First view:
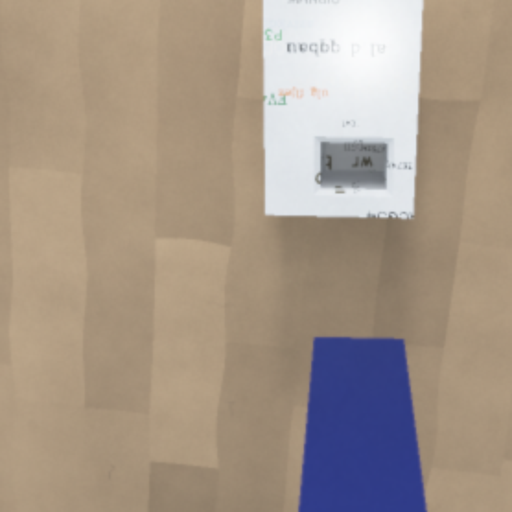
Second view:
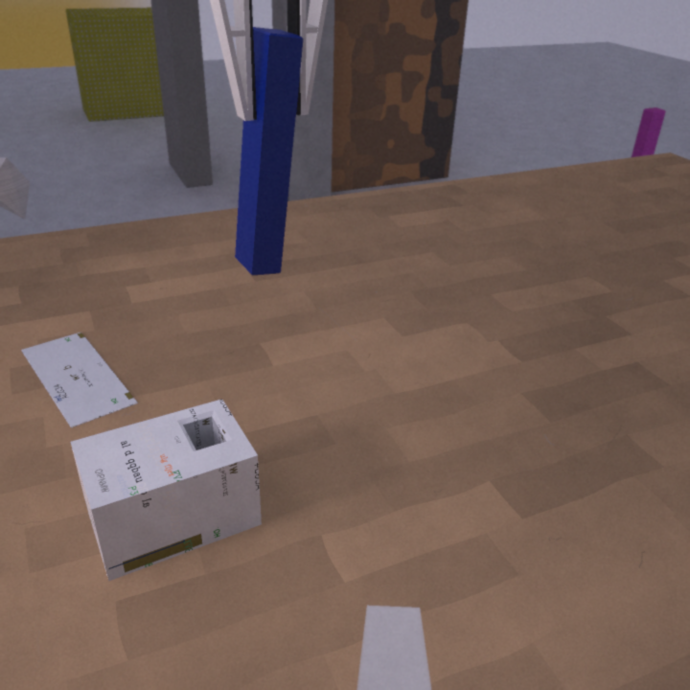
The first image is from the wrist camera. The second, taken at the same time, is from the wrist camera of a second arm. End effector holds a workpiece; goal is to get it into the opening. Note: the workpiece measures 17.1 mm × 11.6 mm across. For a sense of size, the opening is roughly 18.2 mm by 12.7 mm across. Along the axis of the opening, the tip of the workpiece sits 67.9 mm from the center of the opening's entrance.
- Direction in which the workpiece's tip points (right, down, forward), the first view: [0.04, -0.39, 0.92]
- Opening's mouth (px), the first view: [353, 166]
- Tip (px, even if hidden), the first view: [358, 362]
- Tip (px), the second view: [257, 266]
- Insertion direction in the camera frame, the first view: [0.06, -0.27, 0.96]
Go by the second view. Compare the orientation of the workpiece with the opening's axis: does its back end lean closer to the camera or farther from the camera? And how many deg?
3° farther
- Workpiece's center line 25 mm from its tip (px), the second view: [262, 201]
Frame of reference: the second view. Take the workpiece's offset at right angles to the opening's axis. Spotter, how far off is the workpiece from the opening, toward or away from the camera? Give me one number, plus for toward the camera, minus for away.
-10.7 mm
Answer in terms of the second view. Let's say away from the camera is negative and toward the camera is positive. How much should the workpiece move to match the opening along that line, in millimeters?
+10.7 mm
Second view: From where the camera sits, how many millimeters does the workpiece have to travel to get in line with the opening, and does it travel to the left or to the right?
25.4 mm, to the left
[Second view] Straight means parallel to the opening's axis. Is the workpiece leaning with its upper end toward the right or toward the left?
Its upper end is leaning toward the right.
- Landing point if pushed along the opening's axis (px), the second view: [263, 408]
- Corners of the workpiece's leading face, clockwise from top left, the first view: [317, 337], [400, 339], [398, 386], [316, 384]
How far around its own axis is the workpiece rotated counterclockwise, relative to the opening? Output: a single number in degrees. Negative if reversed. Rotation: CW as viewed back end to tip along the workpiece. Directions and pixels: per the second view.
0
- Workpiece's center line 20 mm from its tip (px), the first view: [359, 423]
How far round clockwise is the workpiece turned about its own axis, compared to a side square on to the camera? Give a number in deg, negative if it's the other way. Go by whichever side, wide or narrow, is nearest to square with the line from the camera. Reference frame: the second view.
-24
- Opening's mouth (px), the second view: [204, 430]
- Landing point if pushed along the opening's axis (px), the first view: [359, 264]
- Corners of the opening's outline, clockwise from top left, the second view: [182, 421], [211, 413], [226, 438], [196, 447]
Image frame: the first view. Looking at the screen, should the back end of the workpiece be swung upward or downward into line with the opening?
upward
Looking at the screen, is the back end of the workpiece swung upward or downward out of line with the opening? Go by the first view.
downward
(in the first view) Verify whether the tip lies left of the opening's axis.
No
